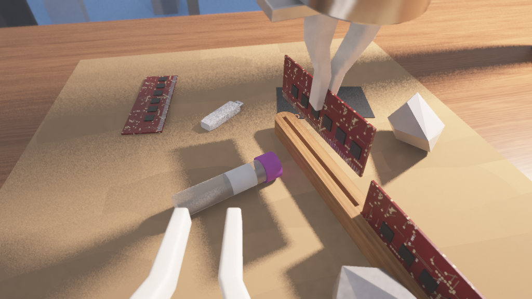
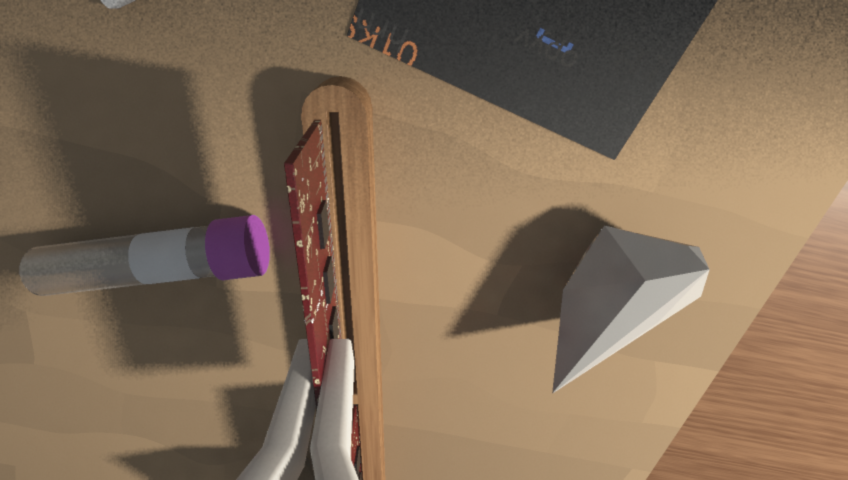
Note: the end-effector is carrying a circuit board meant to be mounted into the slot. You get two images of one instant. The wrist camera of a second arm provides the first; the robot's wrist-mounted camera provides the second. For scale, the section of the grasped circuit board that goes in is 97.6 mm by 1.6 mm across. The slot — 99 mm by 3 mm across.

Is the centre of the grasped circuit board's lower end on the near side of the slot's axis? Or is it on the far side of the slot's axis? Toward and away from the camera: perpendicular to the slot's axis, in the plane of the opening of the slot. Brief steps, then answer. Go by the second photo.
The second photo: leading end at [335, 301], slot at [344, 275]
The first photo: leading end at [315, 129], slot at [314, 154]
Let g be the gap along the axis, d the offset away from the second photo's camera, and s the offset to the right in the second photo
s ≈ -0.3 mm
In the second photo it looks 7.5 mm out along the axis: 0.54 g + 0.84 d = 7.5
In the first photo it looks 16.2 mm out along the axis: 0.75 g - 0.63 d + 0.2 s = 16.2
Solving: g = 18.9 mm, d = -3.3 mm
=> near side

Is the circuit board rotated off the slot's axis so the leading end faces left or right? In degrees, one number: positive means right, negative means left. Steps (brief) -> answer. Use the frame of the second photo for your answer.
Leading end at [335, 301]
30 mm back along its center line: [319, 379]
If it were straight, that would be at [312, 381]
The difference has a component of 5.8 px right
At about 4.71 px/mm, that's 5.8 / 4.71 = 1.2 mm
Its back end leans asin(1.2 / 30) = 2° that way, so its leading end points left
=> -2

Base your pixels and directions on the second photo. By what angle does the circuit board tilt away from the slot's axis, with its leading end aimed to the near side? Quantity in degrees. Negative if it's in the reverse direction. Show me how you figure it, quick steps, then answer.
If it were straight, the circuit board would be seen about 36° from end-on
It's seen about 34° from end-on
Its back end leans 36 - 34 = 2° to the near side, so its leading end points to the far side
=> -2
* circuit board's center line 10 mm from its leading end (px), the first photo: [317, 117]
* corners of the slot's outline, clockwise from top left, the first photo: [282, 117], [286, 117], [358, 203], [353, 205]
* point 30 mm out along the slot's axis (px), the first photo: [318, 119]
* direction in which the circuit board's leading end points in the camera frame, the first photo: [-0.03, 0.78, 0.62]
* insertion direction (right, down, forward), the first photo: [0.00, 0.76, 0.65]
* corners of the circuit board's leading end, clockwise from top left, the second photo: [315, 130], [322, 130], [350, 426], [344, 426]
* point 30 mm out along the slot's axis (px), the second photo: [326, 336]
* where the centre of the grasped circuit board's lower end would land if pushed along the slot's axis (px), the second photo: [345, 266]
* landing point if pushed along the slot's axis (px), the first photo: [313, 151]

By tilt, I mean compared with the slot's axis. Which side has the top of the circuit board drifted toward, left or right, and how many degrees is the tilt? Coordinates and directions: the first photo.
Right, 2°

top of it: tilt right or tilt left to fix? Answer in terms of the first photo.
left
